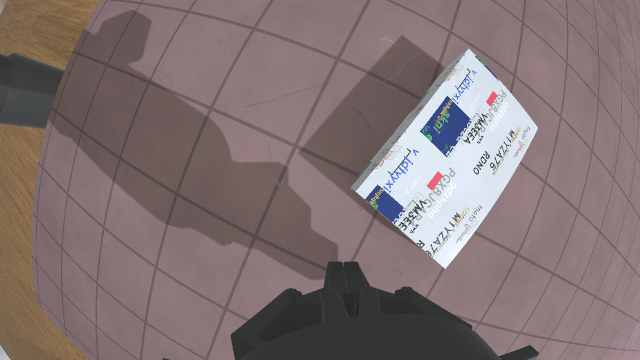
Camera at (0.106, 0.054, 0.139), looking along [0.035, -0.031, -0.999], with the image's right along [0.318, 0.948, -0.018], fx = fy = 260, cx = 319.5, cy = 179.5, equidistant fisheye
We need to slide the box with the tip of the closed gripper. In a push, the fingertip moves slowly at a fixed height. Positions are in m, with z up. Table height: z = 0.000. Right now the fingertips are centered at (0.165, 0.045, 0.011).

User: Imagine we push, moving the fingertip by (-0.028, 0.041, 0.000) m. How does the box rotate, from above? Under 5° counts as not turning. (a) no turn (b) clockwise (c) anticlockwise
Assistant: a

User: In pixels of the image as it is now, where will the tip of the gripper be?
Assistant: (400, 206)

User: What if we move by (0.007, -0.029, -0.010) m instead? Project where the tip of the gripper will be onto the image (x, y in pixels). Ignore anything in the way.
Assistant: (296, 297)
